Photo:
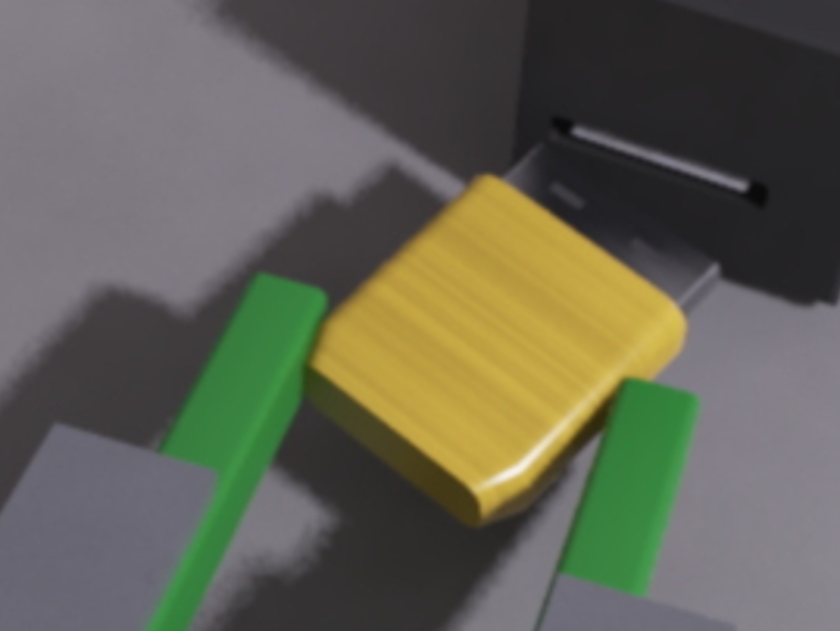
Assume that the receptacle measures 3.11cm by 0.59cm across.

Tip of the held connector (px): (627, 213)
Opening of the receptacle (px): (657, 162)
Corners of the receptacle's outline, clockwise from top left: (551, 113), (770, 186), (764, 211), (548, 139)
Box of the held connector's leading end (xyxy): [537, 139, 722, 289]
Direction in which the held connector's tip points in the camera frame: [0.68, -0.60, 0.41]
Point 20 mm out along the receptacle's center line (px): (608, 275)
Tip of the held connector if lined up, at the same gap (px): (634, 215)
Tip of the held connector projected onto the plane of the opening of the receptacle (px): (650, 160)

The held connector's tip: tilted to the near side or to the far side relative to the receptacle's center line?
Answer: Near side

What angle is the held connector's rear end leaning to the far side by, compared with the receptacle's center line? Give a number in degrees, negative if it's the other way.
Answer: 2.8

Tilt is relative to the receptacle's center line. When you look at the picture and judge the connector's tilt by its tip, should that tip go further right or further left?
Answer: The tip should go further left.

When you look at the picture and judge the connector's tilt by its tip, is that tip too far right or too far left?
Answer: The tip is too far right.

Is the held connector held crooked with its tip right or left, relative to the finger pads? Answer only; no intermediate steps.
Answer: Right

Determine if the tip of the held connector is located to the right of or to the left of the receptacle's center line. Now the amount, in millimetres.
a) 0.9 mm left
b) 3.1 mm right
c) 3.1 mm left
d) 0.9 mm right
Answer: a

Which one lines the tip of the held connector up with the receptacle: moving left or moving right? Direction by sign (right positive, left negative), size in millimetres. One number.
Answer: 0.9
